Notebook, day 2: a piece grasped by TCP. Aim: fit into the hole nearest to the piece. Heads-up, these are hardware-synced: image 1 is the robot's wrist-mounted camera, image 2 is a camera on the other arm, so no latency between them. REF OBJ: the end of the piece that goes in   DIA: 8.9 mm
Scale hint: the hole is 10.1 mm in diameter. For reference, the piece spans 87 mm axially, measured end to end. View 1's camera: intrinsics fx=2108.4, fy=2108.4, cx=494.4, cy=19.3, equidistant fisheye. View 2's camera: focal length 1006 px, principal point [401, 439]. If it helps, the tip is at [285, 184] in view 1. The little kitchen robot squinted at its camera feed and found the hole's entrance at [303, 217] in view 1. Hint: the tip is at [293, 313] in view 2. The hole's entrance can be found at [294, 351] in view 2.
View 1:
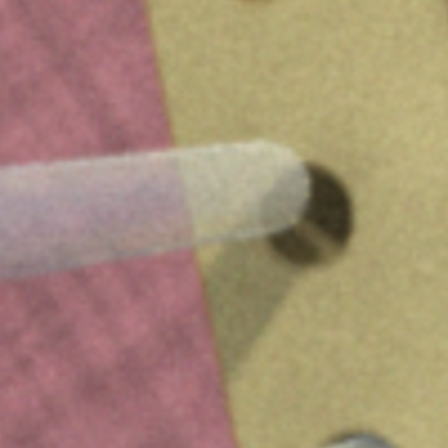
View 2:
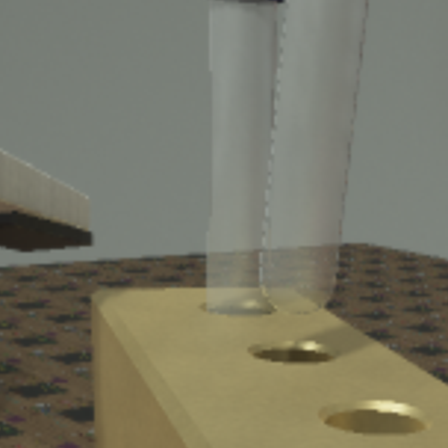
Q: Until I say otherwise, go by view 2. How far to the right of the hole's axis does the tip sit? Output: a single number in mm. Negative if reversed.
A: -0.2

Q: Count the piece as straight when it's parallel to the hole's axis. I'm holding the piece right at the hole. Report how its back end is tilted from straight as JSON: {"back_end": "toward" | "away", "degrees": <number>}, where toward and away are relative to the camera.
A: {"back_end": "away", "degrees": 2}

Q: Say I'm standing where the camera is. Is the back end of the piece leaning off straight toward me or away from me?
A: Away

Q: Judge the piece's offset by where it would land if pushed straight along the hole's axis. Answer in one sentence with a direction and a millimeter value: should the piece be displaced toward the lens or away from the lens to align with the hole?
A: It should be displaced 3.7 mm away from the lens.

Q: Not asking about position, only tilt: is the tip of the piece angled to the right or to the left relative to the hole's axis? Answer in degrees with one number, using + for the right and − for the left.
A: -4

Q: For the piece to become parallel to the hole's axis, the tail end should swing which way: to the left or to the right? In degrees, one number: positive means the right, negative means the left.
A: -4
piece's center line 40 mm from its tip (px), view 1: [49, 217]
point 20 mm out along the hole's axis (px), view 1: [215, 231]
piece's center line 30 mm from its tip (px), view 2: [322, 44]
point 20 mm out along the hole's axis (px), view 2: [299, 185]
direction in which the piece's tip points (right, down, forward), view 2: [-0.14, 0.95, 0.27]
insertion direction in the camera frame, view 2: [-0.06, 0.95, 0.31]
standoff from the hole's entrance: 5.5 mm
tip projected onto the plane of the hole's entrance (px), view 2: [292, 359]
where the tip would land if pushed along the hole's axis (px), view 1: [308, 181]
